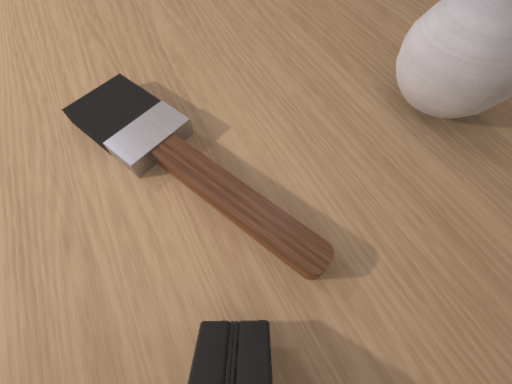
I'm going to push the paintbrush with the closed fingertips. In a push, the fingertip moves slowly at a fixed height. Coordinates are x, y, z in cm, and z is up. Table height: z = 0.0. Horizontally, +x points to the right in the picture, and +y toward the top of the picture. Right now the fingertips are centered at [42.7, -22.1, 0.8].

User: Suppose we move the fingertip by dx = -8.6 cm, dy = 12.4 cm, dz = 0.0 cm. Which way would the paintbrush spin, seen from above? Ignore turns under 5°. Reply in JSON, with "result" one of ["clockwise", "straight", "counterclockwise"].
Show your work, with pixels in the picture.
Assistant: The push goes from [235, 330] to [110, 117].
In the picture, it goes mostly up.
The center of mass is at [168, 150].
The push's line passes left of the center of mass.
Pushing up, left of the center of mass, turns it clockwise.
Answer: {"result": "clockwise"}
